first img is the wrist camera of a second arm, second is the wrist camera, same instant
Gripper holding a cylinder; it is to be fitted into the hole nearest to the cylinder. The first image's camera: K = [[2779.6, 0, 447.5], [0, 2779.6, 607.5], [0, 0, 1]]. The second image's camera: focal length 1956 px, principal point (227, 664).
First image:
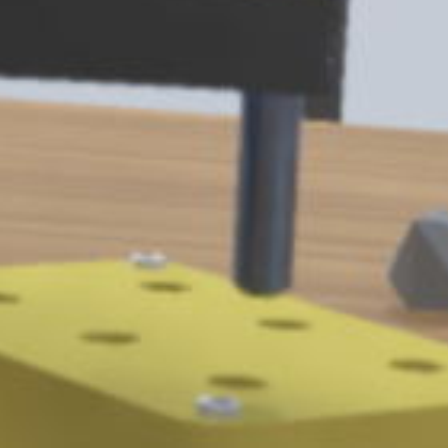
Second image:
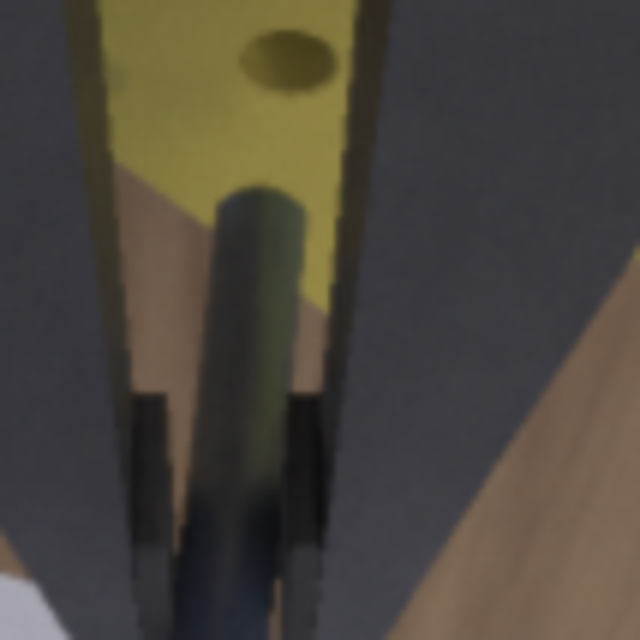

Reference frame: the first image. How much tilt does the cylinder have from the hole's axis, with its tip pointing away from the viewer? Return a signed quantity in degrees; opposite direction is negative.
3
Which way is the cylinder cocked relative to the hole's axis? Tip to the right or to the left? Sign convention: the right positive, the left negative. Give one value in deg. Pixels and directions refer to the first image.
0
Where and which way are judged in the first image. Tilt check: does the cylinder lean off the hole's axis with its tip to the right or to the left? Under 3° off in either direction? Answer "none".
none
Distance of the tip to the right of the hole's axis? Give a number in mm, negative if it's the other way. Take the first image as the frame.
2
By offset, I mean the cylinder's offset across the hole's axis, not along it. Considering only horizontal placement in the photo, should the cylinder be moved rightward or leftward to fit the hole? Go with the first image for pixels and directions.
It should be moved leftward.
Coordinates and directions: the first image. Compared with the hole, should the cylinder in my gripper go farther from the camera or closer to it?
It should go farther from the camera.
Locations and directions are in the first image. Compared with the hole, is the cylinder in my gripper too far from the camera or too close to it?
It's too close to the camera.
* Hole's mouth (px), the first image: (237, 381)
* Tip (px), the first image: (261, 293)
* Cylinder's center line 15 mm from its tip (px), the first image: (268, 160)
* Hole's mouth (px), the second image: (287, 65)
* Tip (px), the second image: (262, 203)
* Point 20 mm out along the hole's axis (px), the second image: (278, 303)
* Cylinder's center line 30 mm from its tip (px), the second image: (225, 583)
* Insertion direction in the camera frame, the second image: [0.04, -0.94, 0.35]
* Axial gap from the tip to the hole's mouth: 11 mm
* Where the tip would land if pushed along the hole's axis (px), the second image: (267, 83)
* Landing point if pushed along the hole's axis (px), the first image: (256, 385)
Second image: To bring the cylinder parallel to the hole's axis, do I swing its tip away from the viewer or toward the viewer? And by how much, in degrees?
0°
